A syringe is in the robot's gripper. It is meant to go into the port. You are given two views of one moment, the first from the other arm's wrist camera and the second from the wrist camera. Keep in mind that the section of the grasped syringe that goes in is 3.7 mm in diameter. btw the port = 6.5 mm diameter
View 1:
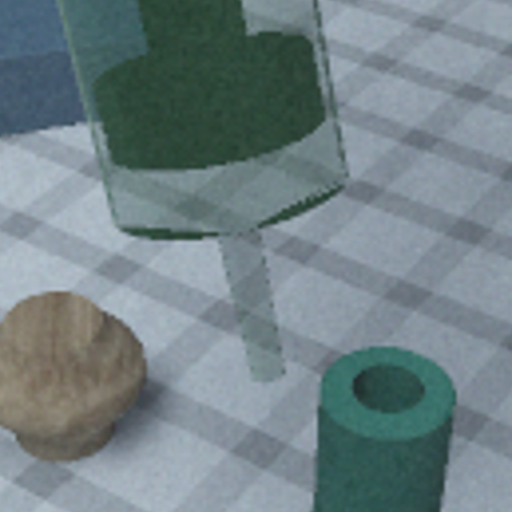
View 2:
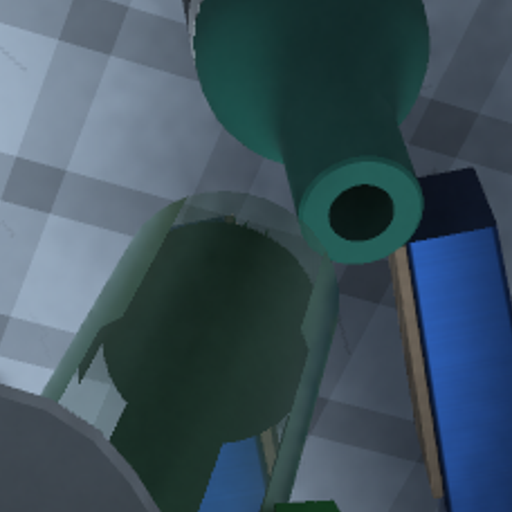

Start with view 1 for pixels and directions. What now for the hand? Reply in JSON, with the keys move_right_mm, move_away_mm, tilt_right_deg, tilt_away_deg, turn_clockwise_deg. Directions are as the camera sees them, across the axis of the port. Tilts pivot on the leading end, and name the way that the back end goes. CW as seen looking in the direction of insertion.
{"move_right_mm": 10.7, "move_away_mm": -0.2, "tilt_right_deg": 12, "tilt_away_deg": -15, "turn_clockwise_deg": 0}
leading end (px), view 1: (268, 375)
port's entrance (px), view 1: (388, 388)
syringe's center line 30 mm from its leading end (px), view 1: (199, 47)
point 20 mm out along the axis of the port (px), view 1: (404, 205)
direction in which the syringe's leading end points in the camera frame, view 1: [0.17, 0.90, 0.40]
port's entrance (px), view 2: (361, 213)
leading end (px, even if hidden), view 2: (253, 235)
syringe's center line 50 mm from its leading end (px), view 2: (161, 455)
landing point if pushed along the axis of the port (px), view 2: (252, 231)
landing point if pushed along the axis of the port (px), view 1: (268, 380)
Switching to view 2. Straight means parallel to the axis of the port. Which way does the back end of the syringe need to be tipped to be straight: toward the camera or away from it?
The back end needs to be tipped away from the camera.
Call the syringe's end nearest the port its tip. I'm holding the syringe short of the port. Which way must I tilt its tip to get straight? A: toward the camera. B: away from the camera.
A
